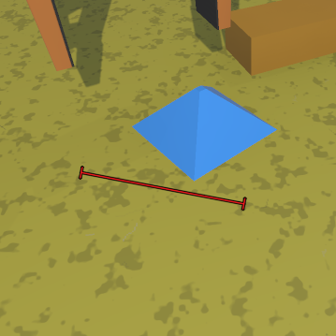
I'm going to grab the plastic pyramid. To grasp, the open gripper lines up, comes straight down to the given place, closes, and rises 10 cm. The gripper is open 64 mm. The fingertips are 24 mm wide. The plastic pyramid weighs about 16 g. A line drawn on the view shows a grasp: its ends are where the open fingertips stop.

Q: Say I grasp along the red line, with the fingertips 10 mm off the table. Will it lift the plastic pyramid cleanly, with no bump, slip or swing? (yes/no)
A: no
